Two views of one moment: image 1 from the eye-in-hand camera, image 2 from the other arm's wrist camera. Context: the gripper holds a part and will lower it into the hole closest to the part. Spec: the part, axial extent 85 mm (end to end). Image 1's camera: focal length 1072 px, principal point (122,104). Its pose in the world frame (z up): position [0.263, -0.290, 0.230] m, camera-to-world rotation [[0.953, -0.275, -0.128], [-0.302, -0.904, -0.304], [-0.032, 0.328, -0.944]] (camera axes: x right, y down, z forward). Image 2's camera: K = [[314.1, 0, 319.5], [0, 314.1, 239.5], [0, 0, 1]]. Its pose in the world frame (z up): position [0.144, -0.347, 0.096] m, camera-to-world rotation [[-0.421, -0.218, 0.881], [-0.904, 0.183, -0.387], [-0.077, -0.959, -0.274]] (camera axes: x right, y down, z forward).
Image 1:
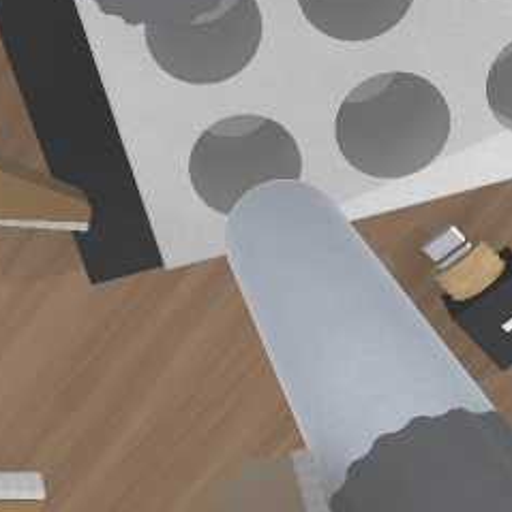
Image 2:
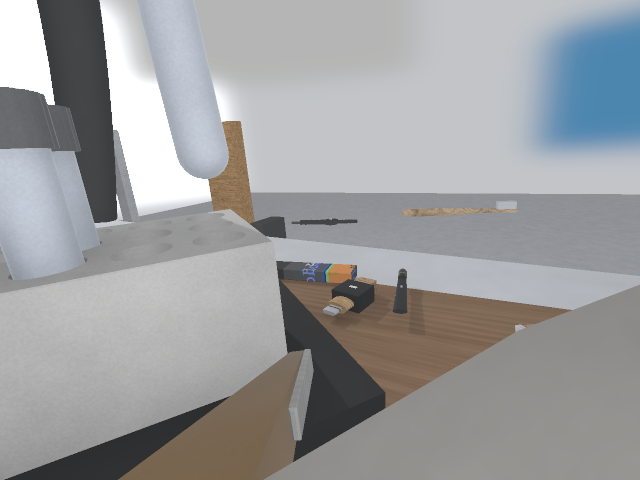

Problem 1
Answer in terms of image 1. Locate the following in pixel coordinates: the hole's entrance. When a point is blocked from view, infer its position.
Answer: (245,166)

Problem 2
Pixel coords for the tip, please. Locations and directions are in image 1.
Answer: (273,219)

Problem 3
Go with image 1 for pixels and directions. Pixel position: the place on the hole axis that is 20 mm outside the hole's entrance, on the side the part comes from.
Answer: (255,219)

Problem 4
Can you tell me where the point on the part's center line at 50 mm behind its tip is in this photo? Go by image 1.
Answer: (375,393)

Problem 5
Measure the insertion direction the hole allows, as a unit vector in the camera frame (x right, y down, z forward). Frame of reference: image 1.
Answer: [0.03, -0.33, 0.94]

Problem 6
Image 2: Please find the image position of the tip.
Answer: (209,178)

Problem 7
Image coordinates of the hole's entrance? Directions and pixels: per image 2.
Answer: (219,237)

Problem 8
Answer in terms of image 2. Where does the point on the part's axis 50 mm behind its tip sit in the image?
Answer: (170,18)

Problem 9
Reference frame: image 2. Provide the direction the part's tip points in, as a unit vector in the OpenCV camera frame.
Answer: [0.18, 0.97, 0.19]

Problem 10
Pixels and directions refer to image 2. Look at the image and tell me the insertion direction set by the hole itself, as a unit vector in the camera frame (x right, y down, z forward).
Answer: [0.08, 0.96, 0.27]

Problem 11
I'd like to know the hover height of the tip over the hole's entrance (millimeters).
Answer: 21 mm

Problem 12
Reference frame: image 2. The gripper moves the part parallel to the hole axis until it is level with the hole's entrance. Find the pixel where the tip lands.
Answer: (219,236)

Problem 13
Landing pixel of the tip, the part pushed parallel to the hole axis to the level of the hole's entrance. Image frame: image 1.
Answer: (260,164)

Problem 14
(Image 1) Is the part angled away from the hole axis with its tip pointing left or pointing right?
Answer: Left

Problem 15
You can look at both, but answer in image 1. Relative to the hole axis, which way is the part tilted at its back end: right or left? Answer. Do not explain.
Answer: Right

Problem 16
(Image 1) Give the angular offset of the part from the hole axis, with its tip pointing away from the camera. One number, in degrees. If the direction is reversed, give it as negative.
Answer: 3.7

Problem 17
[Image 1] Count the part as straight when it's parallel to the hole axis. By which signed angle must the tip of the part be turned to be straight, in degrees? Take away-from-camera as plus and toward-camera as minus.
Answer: -3.7°
